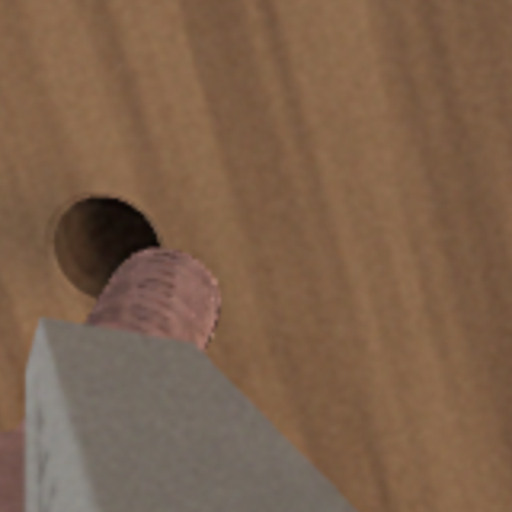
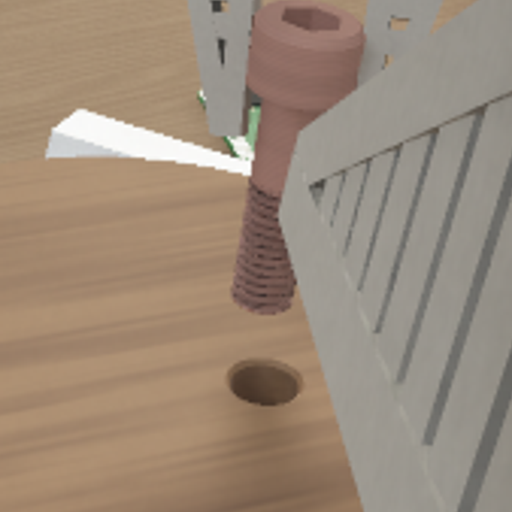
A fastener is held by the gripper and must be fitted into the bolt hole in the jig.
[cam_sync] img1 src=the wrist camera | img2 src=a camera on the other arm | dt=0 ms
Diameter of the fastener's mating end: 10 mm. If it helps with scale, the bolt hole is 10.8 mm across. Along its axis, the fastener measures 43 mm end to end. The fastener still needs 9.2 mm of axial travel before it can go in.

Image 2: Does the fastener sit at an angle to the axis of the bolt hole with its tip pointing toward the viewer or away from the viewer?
Toward
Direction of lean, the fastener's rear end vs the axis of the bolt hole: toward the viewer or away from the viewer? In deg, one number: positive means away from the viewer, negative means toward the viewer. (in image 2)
2
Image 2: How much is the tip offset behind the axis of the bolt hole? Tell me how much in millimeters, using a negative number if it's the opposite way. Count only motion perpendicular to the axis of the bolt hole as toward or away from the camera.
8.5
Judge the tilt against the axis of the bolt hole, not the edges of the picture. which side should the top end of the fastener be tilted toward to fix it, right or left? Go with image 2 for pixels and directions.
left
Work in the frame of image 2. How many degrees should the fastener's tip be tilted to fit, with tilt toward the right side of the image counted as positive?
3°
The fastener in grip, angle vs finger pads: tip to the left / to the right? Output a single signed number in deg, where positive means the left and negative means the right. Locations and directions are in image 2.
5
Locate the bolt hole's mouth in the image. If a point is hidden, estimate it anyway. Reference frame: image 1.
[103, 252]
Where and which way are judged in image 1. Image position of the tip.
[167, 296]
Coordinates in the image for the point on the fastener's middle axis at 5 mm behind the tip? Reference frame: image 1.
[152, 323]
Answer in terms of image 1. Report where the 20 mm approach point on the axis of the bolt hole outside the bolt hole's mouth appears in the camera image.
[28, 340]
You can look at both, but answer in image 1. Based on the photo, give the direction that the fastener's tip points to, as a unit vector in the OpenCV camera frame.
[0.32, -0.45, 0.83]
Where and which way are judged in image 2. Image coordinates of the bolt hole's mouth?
[264, 381]
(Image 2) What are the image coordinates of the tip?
[261, 299]
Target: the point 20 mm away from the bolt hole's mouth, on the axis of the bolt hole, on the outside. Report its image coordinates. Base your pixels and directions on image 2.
[278, 269]
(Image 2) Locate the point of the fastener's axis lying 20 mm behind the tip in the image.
[282, 179]
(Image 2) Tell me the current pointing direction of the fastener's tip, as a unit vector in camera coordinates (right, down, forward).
[-0.12, 0.73, 0.68]
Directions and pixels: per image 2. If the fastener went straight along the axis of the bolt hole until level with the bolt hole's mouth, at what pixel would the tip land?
[255, 348]
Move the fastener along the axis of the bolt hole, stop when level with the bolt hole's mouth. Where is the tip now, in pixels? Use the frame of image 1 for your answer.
[194, 258]
